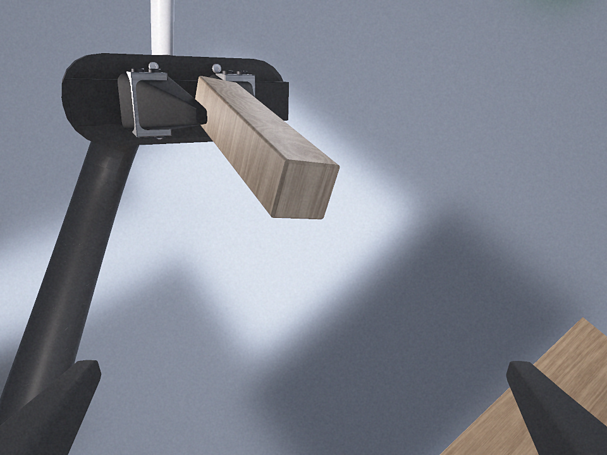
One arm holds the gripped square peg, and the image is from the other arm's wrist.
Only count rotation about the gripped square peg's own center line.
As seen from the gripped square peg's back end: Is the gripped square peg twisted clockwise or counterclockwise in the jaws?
Counterclockwise
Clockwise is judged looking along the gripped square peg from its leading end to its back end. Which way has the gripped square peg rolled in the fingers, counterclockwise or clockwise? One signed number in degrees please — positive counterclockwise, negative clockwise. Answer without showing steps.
-9
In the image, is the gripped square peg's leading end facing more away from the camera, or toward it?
Toward
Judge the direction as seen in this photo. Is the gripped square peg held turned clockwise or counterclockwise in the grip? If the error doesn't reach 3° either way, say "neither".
Clockwise
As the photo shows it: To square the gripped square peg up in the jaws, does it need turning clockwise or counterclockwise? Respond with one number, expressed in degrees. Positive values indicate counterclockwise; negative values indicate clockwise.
9
